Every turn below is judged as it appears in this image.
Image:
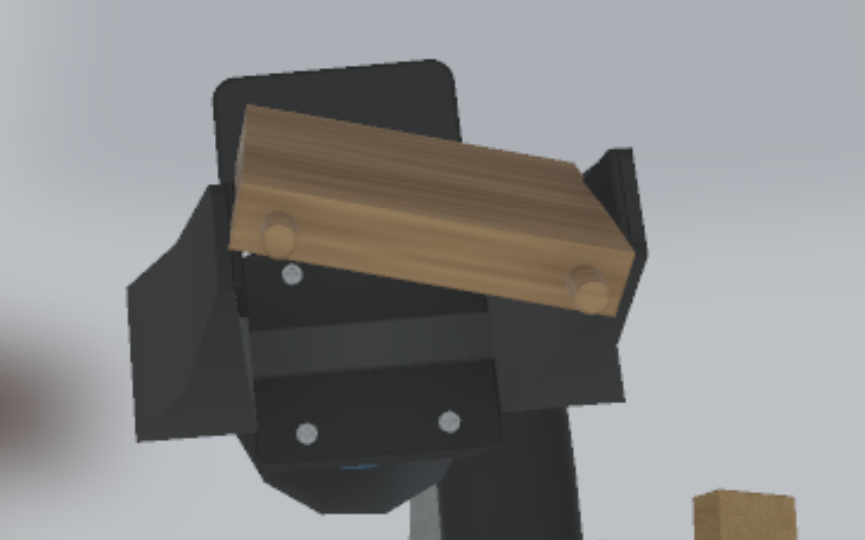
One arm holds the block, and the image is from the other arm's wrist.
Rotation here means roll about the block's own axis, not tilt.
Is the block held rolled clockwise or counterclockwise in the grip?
clockwise
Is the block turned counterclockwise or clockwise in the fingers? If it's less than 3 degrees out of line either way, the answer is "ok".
clockwise
